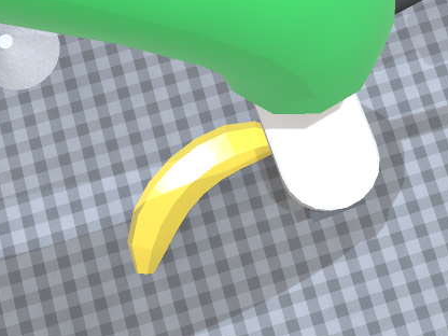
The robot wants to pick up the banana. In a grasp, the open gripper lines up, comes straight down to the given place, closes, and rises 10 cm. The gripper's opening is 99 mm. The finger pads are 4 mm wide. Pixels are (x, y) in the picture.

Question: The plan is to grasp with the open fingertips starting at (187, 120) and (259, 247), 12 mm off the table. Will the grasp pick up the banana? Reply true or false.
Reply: true
